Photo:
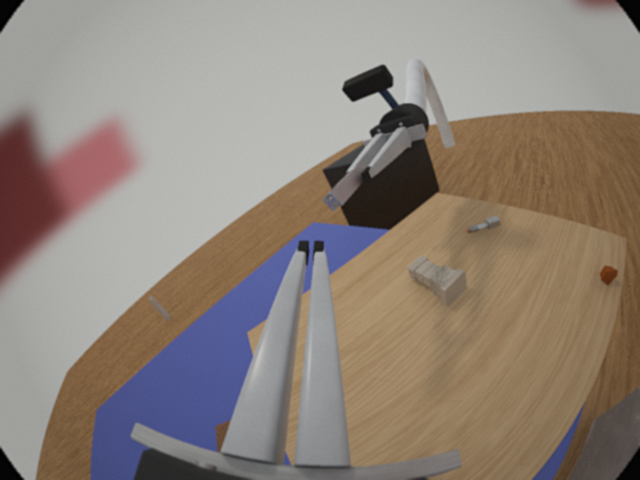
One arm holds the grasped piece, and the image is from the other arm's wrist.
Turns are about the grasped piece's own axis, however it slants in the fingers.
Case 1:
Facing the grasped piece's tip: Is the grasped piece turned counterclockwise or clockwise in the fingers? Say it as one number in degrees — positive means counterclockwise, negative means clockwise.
22
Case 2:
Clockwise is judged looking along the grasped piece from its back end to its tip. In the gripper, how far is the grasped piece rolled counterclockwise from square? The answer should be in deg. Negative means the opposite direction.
-22
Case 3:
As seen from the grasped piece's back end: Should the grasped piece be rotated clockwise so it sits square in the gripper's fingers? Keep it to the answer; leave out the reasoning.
No
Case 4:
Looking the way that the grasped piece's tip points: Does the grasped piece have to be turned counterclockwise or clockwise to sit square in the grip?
Counterclockwise
